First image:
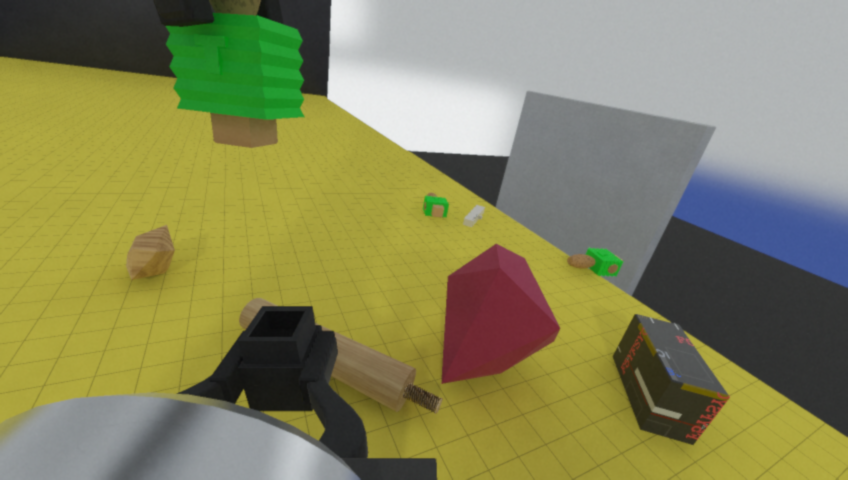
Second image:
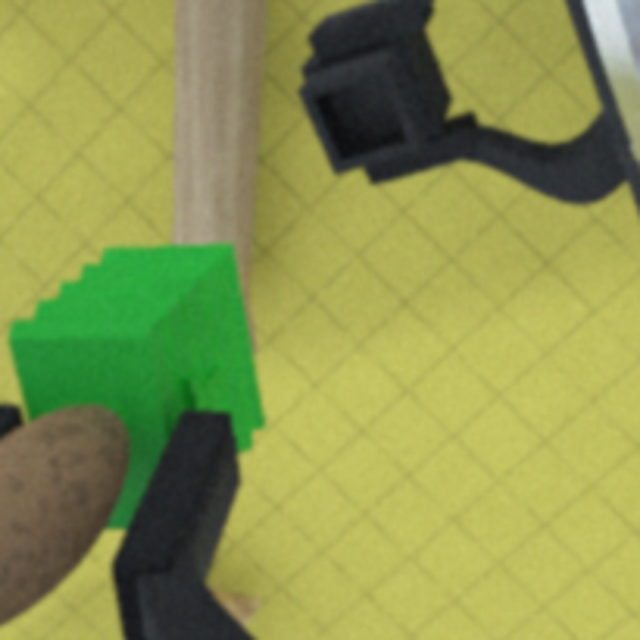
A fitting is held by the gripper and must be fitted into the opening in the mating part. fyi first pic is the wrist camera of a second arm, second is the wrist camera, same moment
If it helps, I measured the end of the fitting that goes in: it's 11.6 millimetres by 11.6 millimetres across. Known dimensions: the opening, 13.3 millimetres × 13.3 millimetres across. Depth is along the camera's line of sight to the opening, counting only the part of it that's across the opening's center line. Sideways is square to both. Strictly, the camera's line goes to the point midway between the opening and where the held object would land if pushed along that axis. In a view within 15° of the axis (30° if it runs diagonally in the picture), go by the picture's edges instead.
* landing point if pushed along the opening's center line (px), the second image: (312, 152)
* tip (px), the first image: (247, 143)
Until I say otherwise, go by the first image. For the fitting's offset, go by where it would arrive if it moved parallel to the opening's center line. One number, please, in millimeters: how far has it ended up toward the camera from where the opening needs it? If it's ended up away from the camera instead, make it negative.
-11.0 mm
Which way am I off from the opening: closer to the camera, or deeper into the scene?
Deeper into the scene.
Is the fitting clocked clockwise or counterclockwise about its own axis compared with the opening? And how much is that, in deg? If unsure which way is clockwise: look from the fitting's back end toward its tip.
clockwise, 13°
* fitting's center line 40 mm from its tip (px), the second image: (50, 489)
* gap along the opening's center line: 54.7 mm
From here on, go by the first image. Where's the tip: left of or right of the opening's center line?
right
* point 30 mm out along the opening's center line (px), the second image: (318, 191)
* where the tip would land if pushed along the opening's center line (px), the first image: (280, 302)
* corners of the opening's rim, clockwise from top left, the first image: (265, 309), (304, 309), (291, 336), (248, 336)
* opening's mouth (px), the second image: (359, 120)
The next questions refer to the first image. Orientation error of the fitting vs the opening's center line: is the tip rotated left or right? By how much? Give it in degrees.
left, 6°
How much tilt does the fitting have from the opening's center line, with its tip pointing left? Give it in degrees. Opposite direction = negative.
6
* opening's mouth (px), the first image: (277, 322)
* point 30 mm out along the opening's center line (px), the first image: (259, 238)
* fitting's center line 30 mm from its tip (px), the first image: (235, 21)
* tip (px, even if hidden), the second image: (212, 310)
